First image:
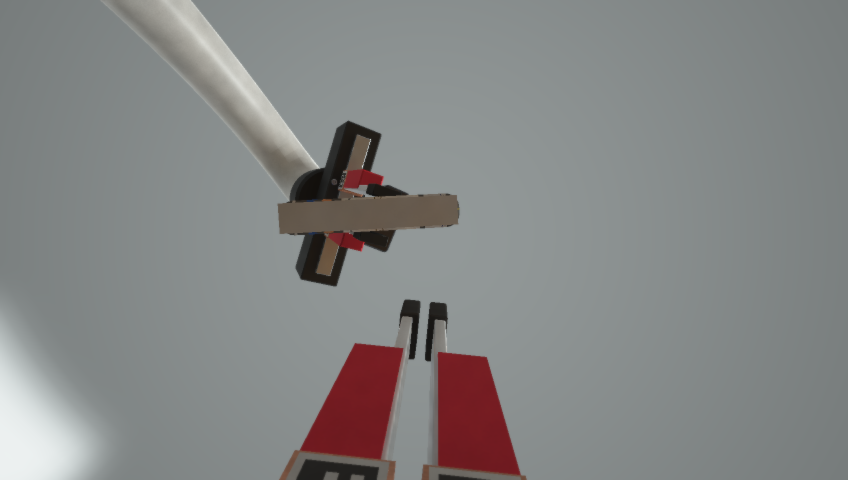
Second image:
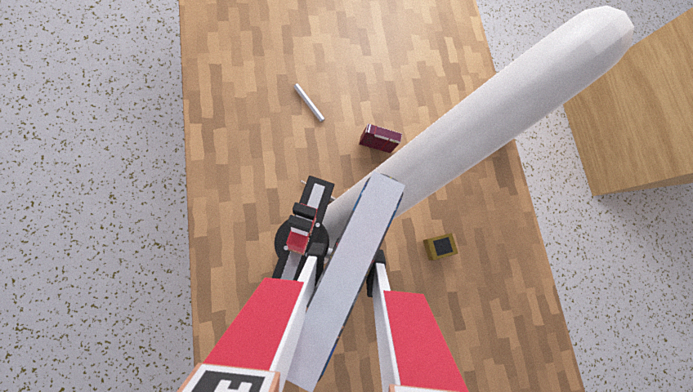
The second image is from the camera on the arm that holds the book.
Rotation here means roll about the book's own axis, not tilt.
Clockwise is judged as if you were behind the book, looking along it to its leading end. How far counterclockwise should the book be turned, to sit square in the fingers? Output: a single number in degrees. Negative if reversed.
20
